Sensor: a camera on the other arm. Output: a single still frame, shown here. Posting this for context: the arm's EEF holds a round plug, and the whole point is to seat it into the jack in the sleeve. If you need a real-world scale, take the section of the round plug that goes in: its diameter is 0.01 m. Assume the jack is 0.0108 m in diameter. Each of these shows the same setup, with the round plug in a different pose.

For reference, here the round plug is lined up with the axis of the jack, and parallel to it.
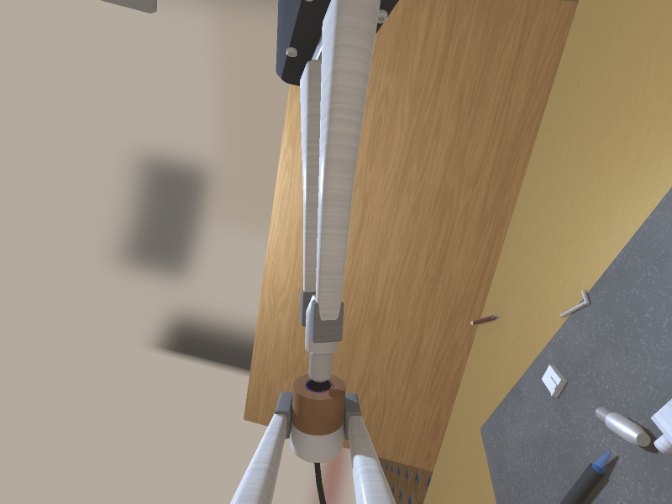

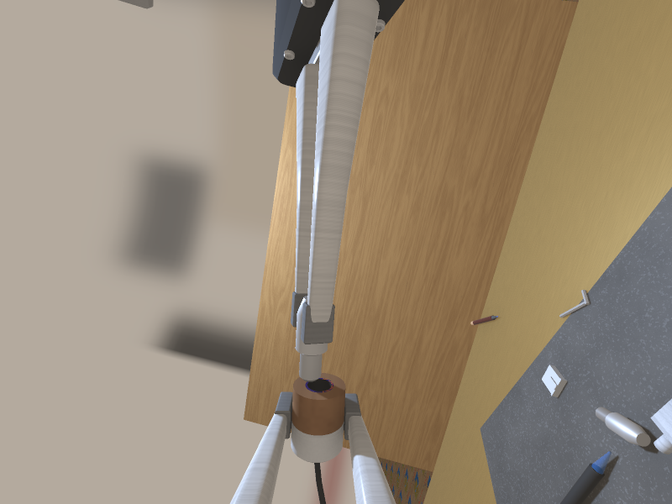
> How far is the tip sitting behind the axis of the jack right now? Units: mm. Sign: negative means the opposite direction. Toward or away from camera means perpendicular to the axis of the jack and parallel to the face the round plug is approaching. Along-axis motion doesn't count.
3.3
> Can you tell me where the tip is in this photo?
(309, 377)
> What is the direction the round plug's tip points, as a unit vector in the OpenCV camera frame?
[-0.06, 0.99, 0.10]
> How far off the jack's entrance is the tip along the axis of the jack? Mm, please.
1.6 mm

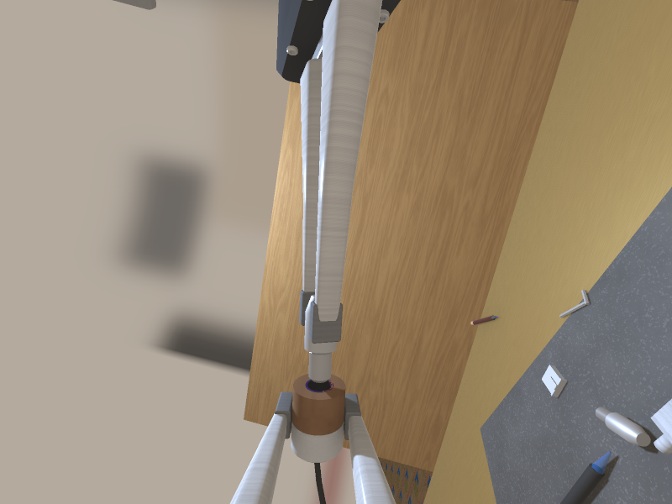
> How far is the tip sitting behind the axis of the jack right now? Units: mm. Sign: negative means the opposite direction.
0.0
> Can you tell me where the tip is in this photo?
(319, 379)
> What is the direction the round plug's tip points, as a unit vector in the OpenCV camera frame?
[-0.03, 1.00, -0.01]
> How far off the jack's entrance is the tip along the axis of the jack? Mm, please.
2.6 mm

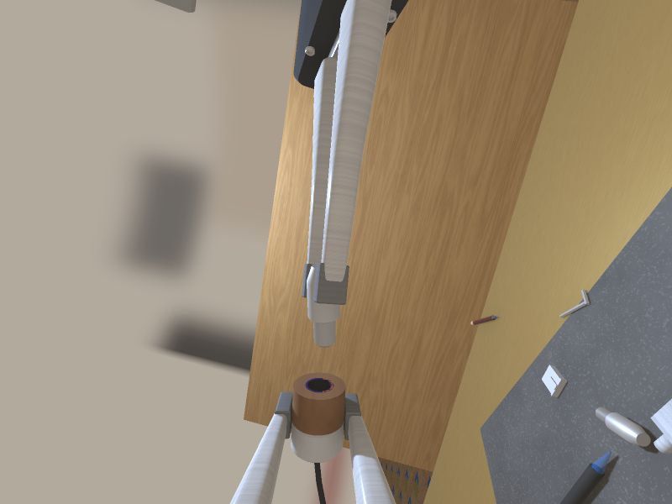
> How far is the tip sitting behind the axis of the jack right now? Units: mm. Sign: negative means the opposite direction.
4.8
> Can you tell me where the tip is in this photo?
(325, 343)
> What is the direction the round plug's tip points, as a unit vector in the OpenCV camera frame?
[0.02, 0.97, 0.24]
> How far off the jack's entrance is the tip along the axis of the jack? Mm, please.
17.1 mm

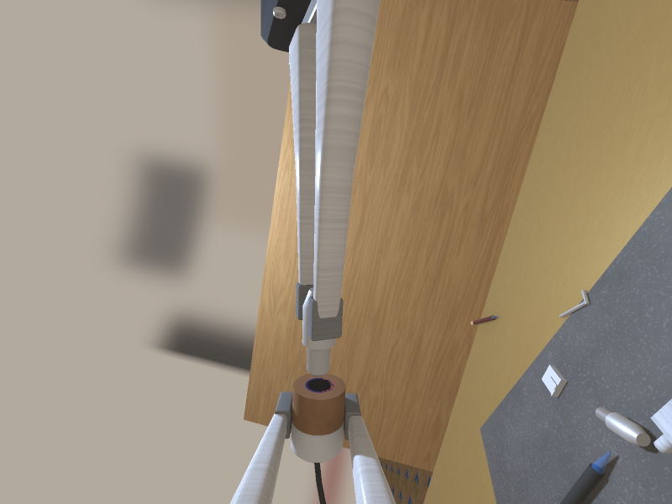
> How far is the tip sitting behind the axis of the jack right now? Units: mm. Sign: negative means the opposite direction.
-1.8
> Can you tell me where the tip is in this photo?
(318, 371)
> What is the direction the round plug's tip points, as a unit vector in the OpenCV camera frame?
[-0.04, 0.99, 0.15]
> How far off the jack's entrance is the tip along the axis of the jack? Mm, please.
6.8 mm

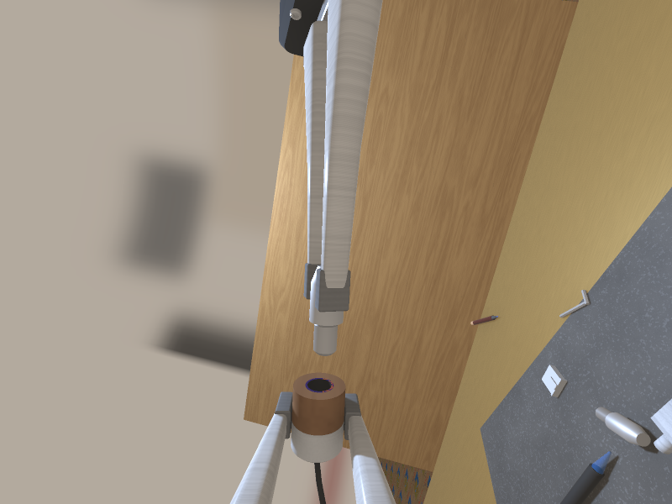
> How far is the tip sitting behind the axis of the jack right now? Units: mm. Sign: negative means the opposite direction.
-4.2
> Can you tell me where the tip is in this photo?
(324, 352)
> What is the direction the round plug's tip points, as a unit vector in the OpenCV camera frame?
[-0.05, 1.00, 0.06]
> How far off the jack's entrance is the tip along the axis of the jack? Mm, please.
16.5 mm

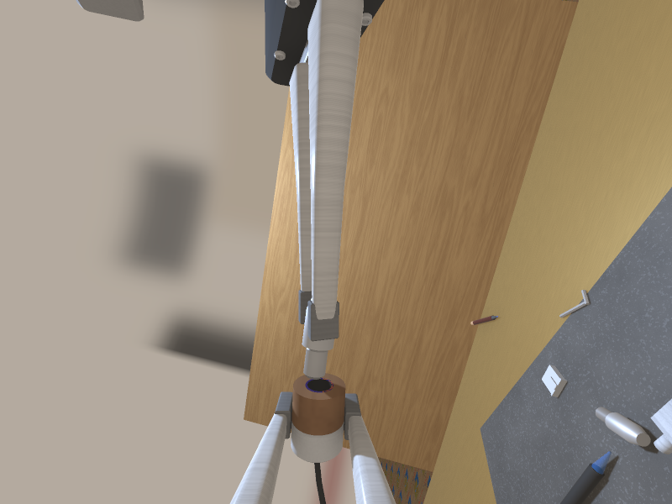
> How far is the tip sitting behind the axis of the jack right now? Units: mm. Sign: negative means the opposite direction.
3.4
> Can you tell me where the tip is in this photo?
(313, 376)
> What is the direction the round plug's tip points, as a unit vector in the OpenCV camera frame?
[-0.12, 0.99, -0.03]
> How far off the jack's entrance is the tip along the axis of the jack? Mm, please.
2.2 mm

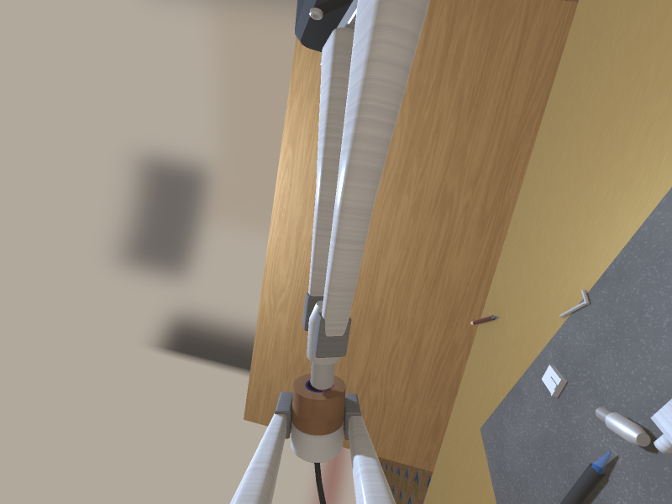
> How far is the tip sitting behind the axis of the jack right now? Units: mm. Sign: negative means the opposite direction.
-3.0
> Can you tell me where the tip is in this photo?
(321, 385)
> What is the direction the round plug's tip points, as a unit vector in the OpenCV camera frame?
[-0.07, 0.98, 0.18]
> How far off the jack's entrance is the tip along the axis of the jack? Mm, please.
1.5 mm
